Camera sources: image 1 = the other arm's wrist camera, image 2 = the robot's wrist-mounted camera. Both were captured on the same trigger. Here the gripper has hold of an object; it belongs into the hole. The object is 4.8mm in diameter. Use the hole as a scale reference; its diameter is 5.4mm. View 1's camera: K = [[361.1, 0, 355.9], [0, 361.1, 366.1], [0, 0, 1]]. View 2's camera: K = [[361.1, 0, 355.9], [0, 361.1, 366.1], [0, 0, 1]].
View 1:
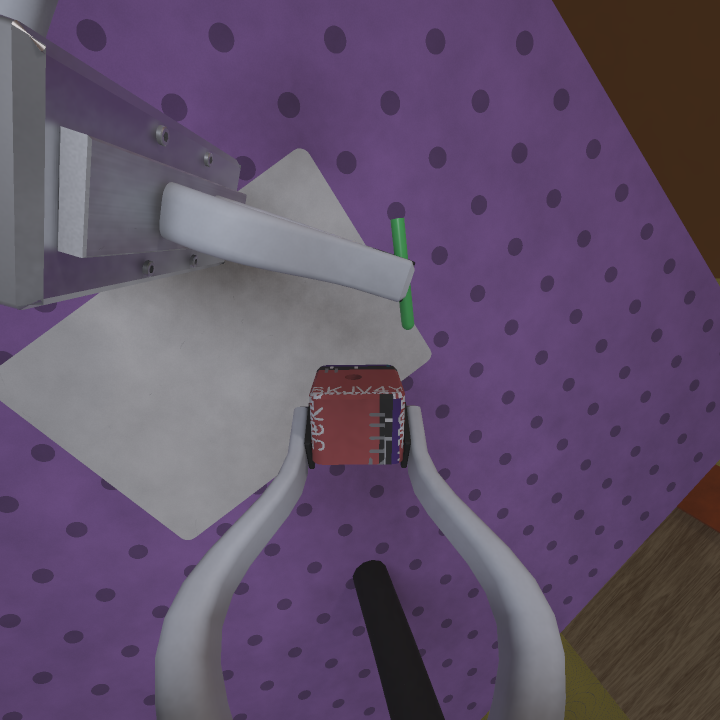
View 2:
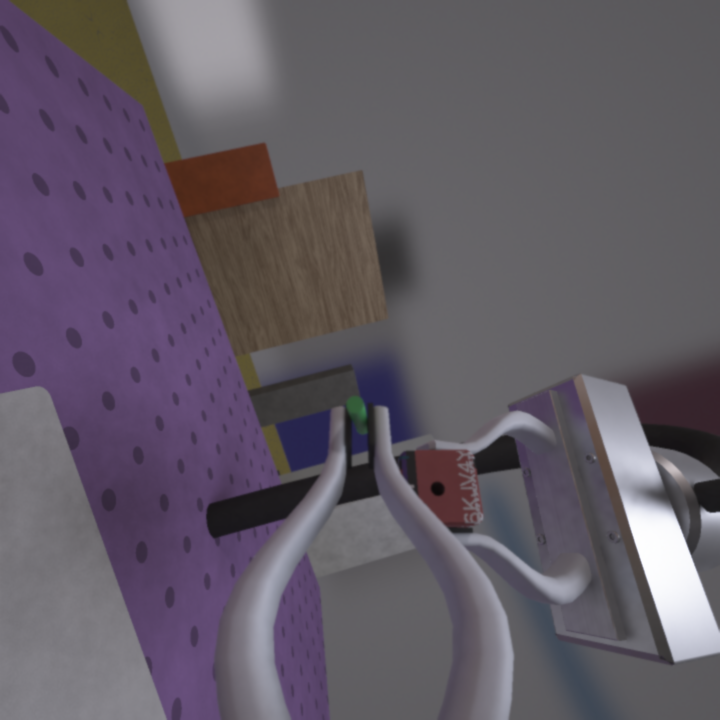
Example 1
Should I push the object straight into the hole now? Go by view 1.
Not yet. Tilt the object's tail end 8° to the right, pivoting on its tip. Move the object 18.7 mm to the left and 28.8 mm toward the viewer. Then guide it straight in.
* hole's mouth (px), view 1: (353, 376)
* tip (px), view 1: (408, 329)
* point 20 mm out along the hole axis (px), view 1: (352, 313)
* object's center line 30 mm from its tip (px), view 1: (400, 247)
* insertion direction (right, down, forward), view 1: [0.01, 0.95, 0.30]
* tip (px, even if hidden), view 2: (363, 428)
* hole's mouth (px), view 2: (437, 488)
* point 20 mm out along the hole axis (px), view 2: (446, 479)
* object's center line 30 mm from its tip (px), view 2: (357, 411)
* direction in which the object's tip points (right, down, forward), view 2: [0.07, 0.33, 0.94]
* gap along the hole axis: 9.2 mm
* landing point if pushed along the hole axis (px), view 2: (363, 435)
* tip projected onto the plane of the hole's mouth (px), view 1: (407, 353)
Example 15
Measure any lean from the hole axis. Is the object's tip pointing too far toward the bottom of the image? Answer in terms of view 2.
No
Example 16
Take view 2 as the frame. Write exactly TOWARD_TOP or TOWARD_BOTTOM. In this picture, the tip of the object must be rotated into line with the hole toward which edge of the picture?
TOWARD_BOTTOM
